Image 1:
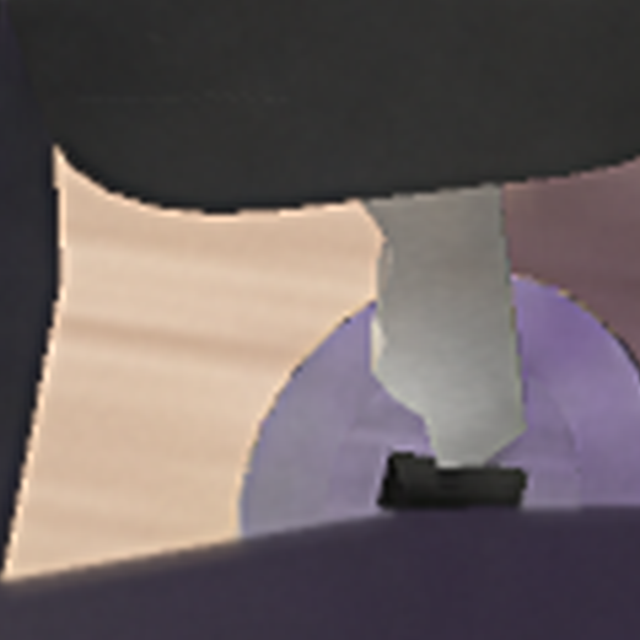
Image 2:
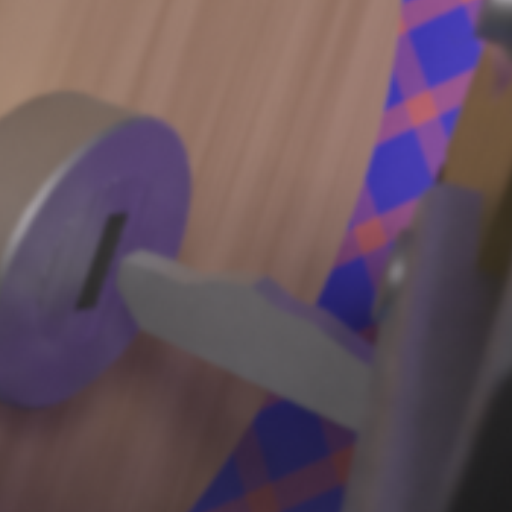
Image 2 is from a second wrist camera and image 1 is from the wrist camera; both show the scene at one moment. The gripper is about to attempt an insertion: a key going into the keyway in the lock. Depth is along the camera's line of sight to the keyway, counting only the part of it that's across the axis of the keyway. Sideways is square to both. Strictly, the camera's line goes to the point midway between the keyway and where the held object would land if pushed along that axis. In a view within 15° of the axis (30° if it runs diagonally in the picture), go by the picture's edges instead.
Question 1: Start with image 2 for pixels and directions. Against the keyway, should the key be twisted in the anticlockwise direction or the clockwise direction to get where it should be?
clockwise

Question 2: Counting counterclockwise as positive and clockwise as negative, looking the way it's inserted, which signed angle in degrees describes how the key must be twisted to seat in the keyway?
-16°

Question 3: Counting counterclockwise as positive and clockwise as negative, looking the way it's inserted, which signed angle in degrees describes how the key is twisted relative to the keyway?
16°

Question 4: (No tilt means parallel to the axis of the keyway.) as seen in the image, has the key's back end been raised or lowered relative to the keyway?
it's been lowered.

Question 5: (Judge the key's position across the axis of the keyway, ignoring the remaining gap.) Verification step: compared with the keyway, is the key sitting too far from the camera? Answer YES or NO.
YES

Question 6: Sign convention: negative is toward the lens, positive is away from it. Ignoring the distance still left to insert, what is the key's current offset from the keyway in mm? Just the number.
1.7
